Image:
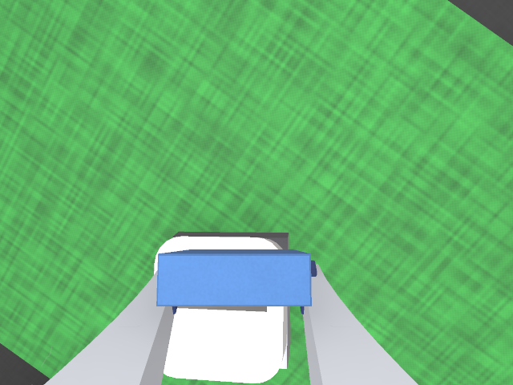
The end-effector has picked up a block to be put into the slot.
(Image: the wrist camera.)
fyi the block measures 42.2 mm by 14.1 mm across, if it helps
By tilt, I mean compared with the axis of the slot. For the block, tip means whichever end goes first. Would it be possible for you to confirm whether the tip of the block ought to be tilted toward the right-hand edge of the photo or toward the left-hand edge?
It ought to be tilted toward the right-hand edge.
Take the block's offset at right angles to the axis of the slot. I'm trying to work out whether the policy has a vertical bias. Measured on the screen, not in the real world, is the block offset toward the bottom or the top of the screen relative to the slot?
Top
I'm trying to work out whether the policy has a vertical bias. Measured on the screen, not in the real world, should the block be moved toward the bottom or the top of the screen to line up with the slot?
Bottom
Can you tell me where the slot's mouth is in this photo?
(217, 292)
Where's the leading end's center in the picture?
(241, 266)
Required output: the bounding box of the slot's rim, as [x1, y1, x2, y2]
[168, 273, 267, 311]
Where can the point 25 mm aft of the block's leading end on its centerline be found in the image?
(239, 271)
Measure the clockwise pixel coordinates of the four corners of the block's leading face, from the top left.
(192, 250), (291, 250), (291, 282), (191, 282)
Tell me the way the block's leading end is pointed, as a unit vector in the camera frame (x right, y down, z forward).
[0.00, 0.12, 0.99]
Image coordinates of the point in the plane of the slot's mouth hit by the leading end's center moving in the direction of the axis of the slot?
(243, 265)
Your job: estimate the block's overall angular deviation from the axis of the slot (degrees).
8.5
